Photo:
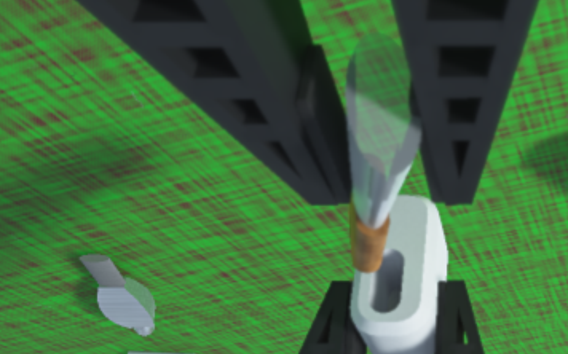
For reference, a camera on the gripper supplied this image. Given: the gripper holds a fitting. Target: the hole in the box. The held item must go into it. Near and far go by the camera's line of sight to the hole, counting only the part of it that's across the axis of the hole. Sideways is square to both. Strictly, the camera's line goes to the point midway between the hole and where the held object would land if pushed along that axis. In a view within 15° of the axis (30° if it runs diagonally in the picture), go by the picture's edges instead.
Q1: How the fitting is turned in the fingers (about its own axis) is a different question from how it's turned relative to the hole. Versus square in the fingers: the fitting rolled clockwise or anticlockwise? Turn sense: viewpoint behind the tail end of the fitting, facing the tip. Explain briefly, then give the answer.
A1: Across its tip, its midline runs from x=350, y=237 to x=378, y=237
Square in the fingers, that would run from x=350, y=236 to x=378, y=239
So it's rolled about 7° anticlockwise
Answer: anticlockwise

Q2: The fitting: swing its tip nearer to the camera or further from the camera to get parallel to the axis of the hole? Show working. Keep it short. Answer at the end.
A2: Tip at x=364, y=237
50 mm back along its center line: x=383, y=105
If it were straight, that would be at x=277, y=37
The difference has a component of 78.6 px nearer to the camera
At about 5.22 px/mm, that's 78.6 / 5.22 = 15.1 mm
Its tail end leans asin(15.1 / 50) = 18° that way, so its tip points further from the camera
Answer: nearer

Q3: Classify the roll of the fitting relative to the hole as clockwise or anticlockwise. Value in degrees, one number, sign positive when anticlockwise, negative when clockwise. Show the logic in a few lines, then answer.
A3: Across its tip, its midline runs from x=350, y=237 to x=378, y=237
Matched to the hole, that would run from x=350, y=235 to x=378, y=239
So it's rolled about 9° anticlockwise
Answer: 9

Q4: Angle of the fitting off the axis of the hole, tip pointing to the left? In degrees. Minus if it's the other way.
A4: 11

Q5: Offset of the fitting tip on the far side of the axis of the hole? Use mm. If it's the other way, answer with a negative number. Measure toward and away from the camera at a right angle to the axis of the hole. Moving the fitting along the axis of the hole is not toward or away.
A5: -1.7

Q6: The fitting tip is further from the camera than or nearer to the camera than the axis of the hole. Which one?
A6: nearer

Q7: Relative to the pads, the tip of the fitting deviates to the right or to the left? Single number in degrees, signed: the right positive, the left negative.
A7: -18

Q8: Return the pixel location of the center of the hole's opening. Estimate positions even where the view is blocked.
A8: x=386, y=280

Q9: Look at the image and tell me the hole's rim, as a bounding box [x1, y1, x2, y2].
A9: [369, 249, 404, 313]

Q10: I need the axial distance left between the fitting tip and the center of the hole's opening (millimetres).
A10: 20.7

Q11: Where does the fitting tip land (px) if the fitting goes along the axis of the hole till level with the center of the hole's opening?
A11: x=385, y=287

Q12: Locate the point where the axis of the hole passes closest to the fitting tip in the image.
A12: x=365, y=230
